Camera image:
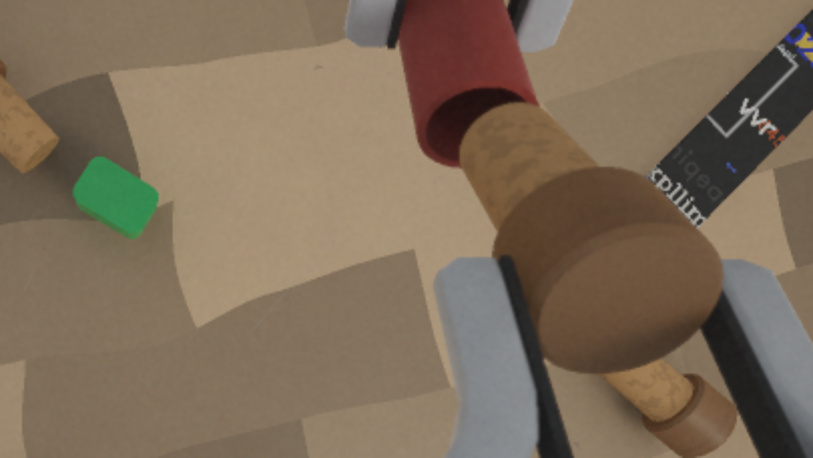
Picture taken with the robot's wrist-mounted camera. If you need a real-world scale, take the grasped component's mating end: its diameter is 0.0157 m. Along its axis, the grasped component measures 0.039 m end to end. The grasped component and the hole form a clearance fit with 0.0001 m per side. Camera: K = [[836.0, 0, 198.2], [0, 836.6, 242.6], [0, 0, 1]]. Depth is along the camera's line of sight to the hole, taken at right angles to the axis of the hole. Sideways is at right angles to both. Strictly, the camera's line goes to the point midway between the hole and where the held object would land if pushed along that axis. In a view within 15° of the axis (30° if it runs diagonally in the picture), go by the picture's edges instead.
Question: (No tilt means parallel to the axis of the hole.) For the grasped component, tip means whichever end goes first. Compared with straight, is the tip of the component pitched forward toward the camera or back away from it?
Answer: The tip is pitched back away from the camera.
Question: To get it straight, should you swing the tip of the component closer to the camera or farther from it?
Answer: closer
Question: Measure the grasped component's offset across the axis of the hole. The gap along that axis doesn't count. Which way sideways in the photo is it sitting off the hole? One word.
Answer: right
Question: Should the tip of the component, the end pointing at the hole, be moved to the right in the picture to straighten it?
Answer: Yes
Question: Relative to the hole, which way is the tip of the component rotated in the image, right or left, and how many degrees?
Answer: Left, 11 degrees
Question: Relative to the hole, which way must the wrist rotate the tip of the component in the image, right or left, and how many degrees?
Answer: Right, 11 degrees
